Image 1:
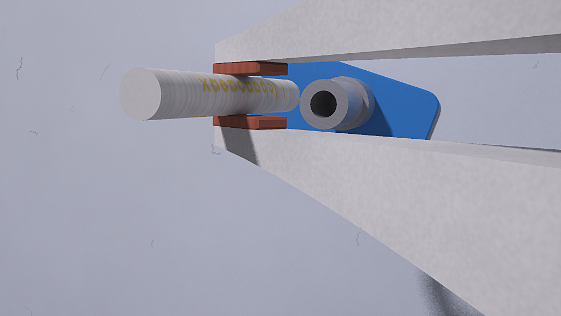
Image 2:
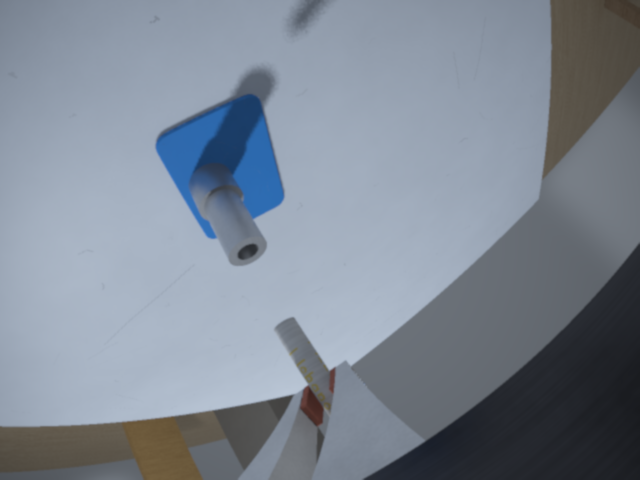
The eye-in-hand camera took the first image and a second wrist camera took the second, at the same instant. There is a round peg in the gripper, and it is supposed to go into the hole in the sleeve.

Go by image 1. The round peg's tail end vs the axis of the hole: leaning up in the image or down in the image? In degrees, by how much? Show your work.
Tip at (285, 95)
50 mm back along its center line: (165, 94)
If it were straight, that would be at (188, 93)
The difference has a component of 0.5 px down in the image
At about 6.16 px/mm, that's 0.5 / 6.16 = 0.1 mm
Its tail end leans asin(0.1 / 50) = 0° that way
Answer: 0°
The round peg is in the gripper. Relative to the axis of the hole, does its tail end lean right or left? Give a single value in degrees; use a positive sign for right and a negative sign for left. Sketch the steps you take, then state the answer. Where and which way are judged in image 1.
Tip at (285, 95)
50 mm back along its center line: (165, 94)
If it were straight, that would be at (188, 93)
The difference has a component of 23.9 px left
At about 5.36 px/mm, that's 23.9 / 5.36 = 4.5 mm
Its tail end leans asin(4.5 / 50) = 5° that way, so its tip points right
Answer: -5
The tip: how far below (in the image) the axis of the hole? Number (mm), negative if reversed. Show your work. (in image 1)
Tip at (285, 95), hole at (323, 104)
Gap along the axis ≈ 30.2 mm
Pushed straight in, it lands at (315, 96)
Its miss has a component of 7.8 px up in the image
Scale that way ≈ 3.22 px/mm
Offset = 7.8 / 3.22 = 2.4 mm
Answer: -2.4
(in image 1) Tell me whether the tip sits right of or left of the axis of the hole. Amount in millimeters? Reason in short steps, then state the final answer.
Tip at (285, 95), hole at (323, 104)
Gap along the axis ≈ 30.2 mm
Pushed straight in, it lands at (315, 96)
Its miss has a component of 7.7 px left
Scale that way ≈ 3.1 px/mm
Offset = 7.7 / 3.1 = 2.5 mm
Answer: Left, 2.5 mm
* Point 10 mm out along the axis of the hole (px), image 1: (315, 104)
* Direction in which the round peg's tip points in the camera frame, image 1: [0.41, -0.11, 0.91]
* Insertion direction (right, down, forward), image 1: [0.33, -0.11, 0.94]
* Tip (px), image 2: (284, 324)
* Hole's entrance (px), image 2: (247, 251)
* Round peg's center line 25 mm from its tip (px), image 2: (325, 387)
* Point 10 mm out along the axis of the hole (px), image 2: (259, 272)
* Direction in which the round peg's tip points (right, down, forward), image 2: [-0.54, -0.73, 0.42]
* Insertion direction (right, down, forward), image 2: [-0.51, -0.70, 0.50]
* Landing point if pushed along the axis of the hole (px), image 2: (246, 258)
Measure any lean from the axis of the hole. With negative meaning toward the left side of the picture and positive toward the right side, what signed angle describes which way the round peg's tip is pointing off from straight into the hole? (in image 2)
-2°
